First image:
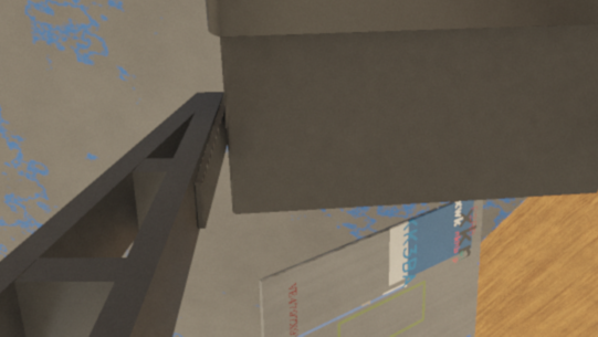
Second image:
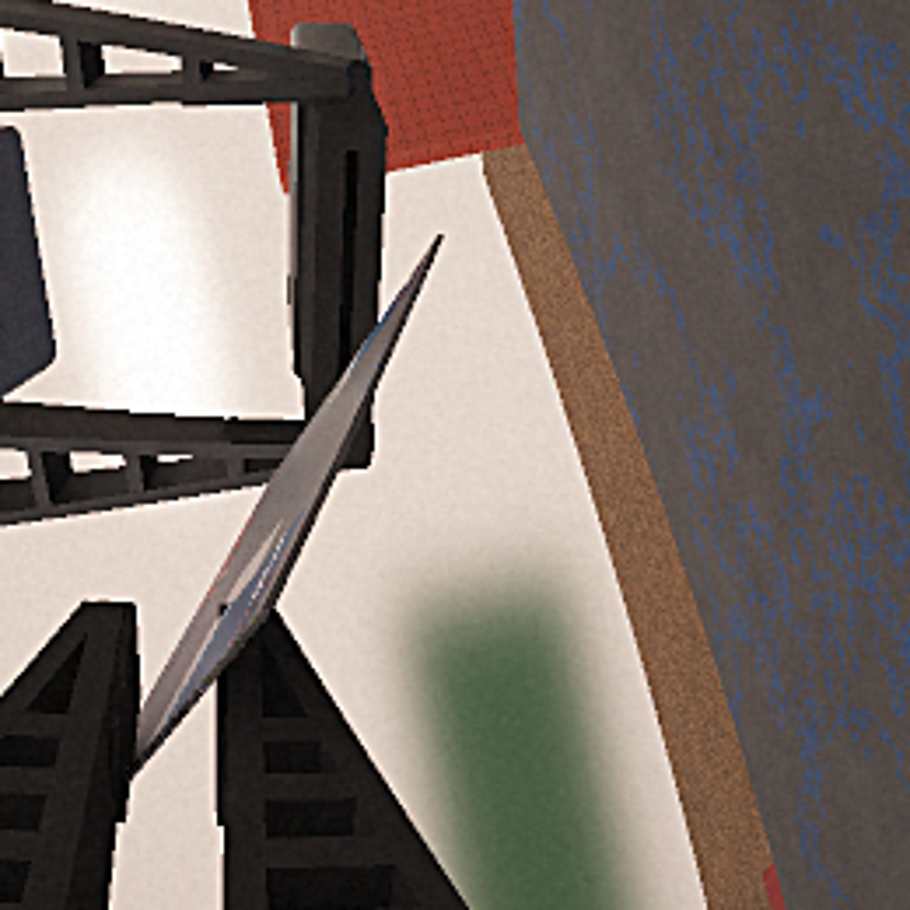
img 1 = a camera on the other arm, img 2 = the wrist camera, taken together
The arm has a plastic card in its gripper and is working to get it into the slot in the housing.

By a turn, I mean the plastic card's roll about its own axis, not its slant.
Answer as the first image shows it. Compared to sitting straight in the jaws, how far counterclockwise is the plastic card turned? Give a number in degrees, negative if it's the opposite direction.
28
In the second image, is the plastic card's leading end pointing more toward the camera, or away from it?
away
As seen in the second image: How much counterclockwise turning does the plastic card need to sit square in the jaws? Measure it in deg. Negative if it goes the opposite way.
28
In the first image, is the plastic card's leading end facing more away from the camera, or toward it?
toward
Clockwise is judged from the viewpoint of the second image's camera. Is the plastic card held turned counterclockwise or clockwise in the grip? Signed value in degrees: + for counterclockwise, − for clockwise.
-28
